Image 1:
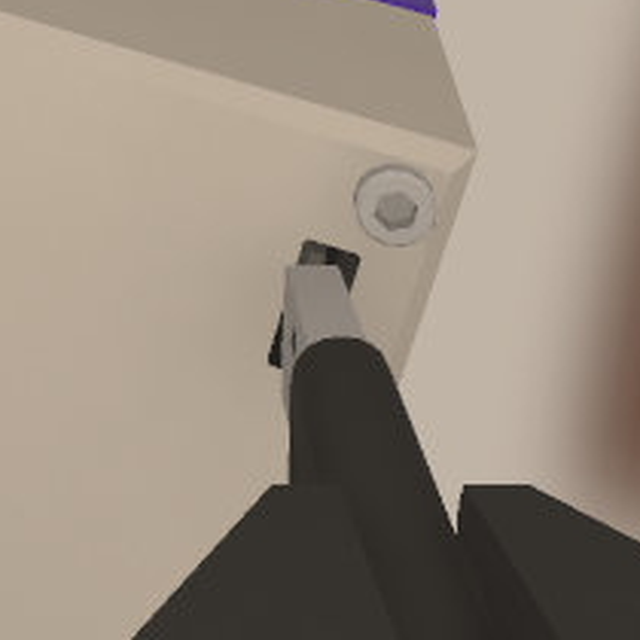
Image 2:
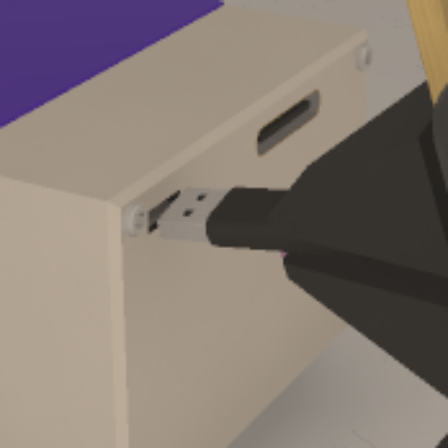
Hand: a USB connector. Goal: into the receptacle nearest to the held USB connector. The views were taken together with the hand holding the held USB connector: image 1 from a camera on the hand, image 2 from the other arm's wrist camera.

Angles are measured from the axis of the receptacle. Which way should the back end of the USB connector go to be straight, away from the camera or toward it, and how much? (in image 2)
Away from the camera, 7 degrees.

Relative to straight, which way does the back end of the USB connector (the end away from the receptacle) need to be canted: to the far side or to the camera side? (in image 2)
Far side

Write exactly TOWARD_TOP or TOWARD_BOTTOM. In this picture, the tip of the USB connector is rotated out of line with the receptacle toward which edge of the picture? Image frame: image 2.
TOWARD_BOTTOM

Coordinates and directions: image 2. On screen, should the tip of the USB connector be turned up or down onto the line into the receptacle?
up

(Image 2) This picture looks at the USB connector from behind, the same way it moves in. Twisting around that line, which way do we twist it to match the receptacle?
Clockwise.

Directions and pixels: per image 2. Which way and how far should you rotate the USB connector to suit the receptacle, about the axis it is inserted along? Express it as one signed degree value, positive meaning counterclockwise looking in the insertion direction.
-14°

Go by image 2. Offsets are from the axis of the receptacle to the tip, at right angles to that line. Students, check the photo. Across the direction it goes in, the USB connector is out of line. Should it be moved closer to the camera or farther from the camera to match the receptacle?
Closer

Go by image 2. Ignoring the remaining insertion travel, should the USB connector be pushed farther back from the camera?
No.

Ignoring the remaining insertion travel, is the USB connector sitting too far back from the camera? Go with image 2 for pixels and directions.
Yes.
